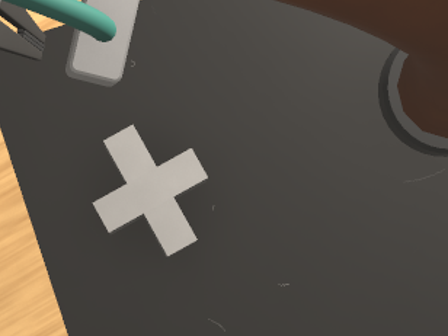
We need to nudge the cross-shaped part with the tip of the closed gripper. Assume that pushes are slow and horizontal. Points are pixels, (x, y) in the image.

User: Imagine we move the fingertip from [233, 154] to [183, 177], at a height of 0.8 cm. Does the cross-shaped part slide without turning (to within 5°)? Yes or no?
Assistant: Yes
